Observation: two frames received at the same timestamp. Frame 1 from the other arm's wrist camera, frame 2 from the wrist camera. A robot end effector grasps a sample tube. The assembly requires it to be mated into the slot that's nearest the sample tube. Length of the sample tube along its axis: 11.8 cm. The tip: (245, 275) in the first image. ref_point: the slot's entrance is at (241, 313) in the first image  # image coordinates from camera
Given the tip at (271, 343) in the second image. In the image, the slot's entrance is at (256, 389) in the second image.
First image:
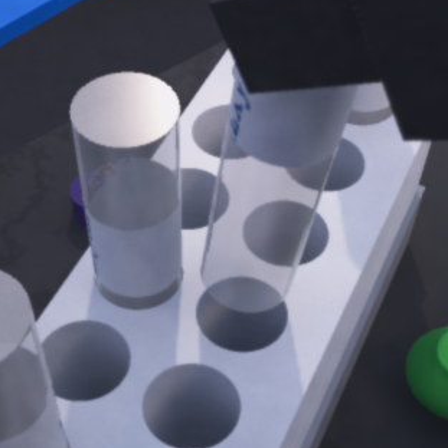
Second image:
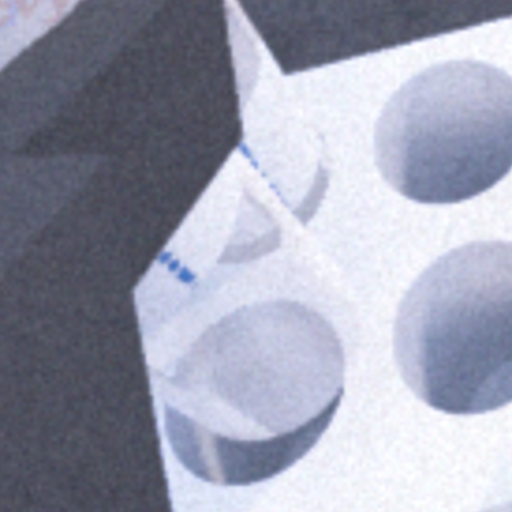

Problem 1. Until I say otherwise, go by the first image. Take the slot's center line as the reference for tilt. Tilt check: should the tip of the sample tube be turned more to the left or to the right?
right
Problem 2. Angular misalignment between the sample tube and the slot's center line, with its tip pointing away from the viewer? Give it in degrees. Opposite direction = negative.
+1.0
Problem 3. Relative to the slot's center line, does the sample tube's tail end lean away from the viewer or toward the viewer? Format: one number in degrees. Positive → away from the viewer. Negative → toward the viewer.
-1.0
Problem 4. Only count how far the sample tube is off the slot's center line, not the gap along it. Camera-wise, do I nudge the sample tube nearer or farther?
nearer
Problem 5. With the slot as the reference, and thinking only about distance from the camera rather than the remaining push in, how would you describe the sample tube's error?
Further from the camera than the target
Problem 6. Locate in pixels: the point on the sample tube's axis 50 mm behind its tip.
(277, 152)
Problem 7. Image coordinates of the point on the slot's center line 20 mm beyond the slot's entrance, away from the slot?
(245, 271)
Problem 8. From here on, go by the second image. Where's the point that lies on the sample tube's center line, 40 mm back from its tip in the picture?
(177, 261)
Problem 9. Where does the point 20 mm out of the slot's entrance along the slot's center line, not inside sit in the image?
(210, 342)
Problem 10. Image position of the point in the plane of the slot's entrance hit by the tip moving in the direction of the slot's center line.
(292, 367)
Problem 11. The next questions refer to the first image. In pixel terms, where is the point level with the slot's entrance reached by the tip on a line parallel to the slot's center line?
(244, 297)
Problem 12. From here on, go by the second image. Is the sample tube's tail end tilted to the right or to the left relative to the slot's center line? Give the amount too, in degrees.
Right, 2.7 degrees
